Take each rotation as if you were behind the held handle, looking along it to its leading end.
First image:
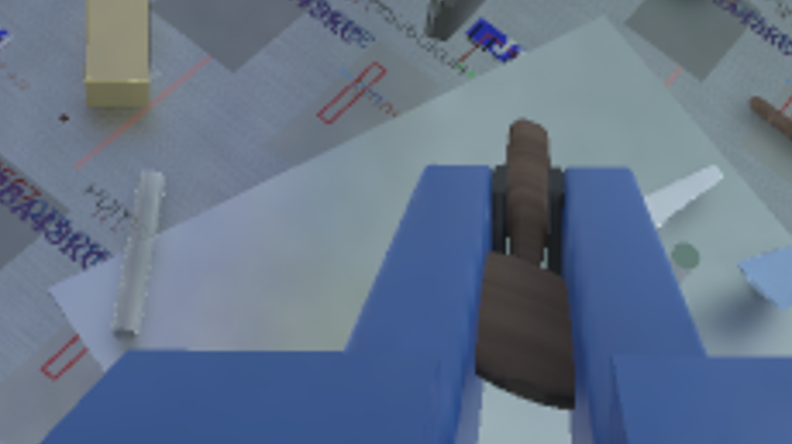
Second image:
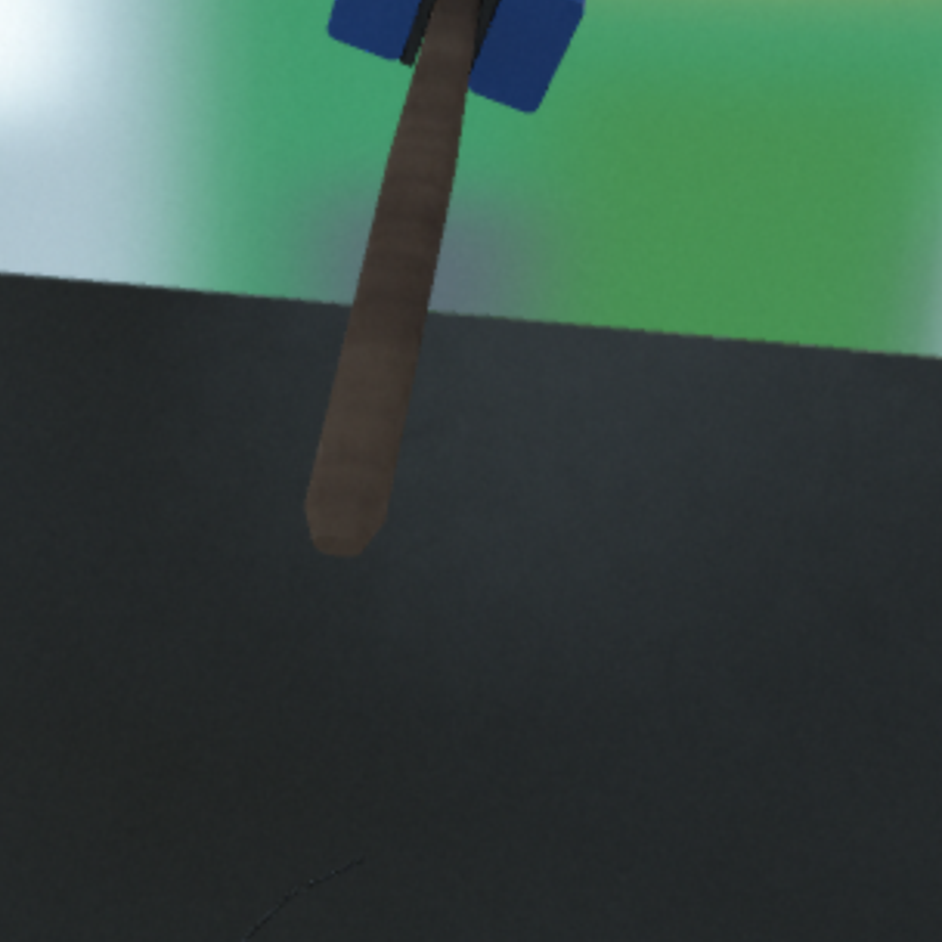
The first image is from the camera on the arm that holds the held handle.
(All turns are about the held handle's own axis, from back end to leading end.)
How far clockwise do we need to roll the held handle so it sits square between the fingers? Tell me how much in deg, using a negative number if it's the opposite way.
-22
